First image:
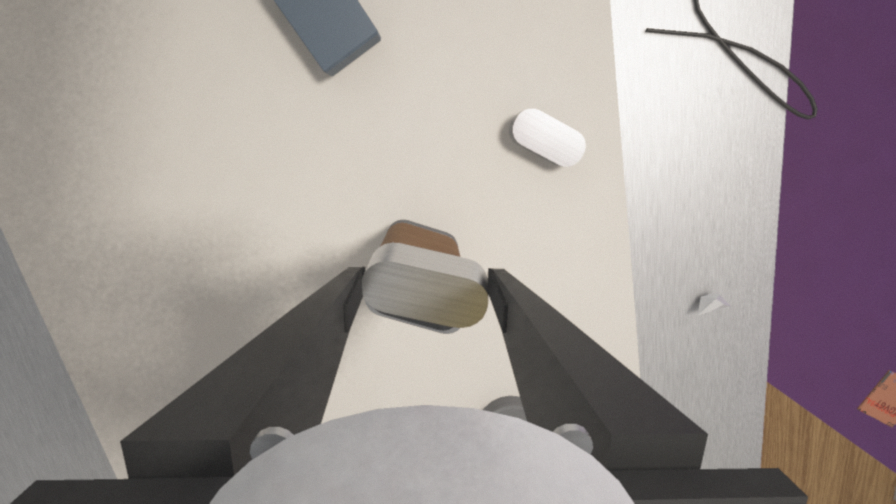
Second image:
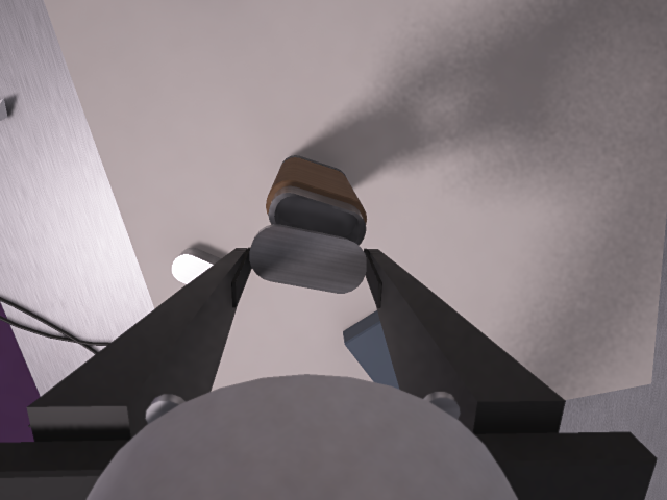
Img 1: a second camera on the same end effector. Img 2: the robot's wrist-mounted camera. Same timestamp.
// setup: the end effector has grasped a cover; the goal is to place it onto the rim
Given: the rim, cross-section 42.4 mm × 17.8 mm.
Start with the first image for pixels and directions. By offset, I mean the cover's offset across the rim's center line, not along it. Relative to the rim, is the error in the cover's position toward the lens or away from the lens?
Toward the lens
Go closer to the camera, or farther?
Farther.
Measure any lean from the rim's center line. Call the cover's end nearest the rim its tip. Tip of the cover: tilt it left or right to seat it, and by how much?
Left by 4°
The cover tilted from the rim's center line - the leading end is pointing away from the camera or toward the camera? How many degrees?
toward, 13°
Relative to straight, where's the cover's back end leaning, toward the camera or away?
It's leaning away from the camera.
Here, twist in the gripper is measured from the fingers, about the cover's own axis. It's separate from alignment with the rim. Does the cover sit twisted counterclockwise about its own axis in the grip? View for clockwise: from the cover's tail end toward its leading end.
no
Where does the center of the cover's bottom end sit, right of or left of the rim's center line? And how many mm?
right, 4 mm
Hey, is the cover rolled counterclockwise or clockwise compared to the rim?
counterclockwise
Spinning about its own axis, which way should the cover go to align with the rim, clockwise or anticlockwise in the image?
It should go clockwise.
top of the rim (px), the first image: (416, 305)
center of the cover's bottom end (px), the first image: (428, 274)
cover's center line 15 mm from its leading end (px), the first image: (425, 295)
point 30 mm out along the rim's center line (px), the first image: (413, 336)
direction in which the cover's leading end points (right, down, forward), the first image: [0.04, -0.46, 0.89]
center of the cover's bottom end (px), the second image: (306, 255)
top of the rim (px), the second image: (317, 222)
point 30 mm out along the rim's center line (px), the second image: (320, 244)
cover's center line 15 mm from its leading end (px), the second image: (309, 260)
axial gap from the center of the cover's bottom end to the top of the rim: 3 mm
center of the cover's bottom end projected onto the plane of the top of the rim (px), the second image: (306, 253)
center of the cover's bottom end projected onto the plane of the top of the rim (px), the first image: (429, 272)
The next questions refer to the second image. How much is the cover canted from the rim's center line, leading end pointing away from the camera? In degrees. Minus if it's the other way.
12
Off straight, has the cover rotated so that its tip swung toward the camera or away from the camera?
Away from the camera
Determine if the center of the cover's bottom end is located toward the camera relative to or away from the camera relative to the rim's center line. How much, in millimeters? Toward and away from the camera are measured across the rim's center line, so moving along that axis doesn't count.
away, 14 mm
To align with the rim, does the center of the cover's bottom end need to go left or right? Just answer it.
right
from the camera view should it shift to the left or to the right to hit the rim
to the right
